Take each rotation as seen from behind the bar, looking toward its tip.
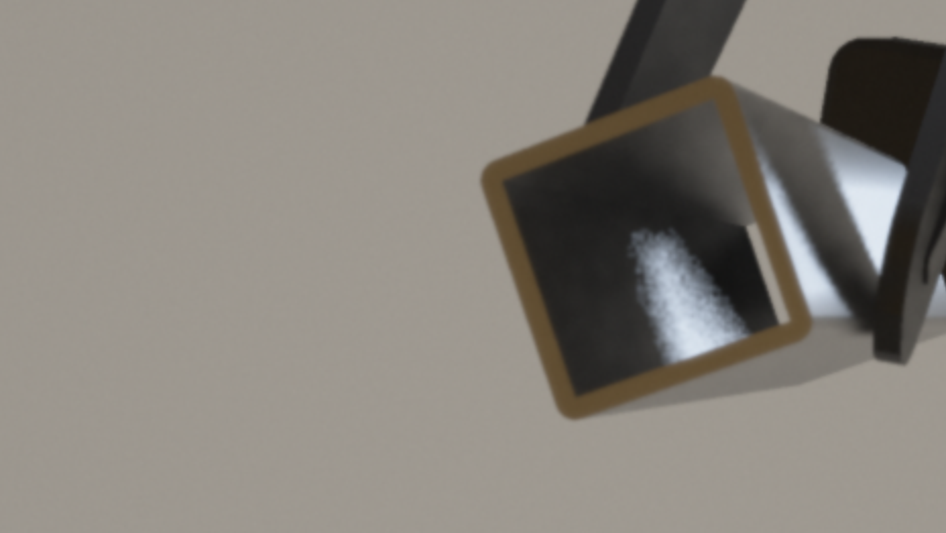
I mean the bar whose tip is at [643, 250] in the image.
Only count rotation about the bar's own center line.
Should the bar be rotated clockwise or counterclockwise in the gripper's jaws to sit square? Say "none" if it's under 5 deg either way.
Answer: Counterclockwise

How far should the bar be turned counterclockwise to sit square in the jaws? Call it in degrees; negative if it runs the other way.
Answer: +30
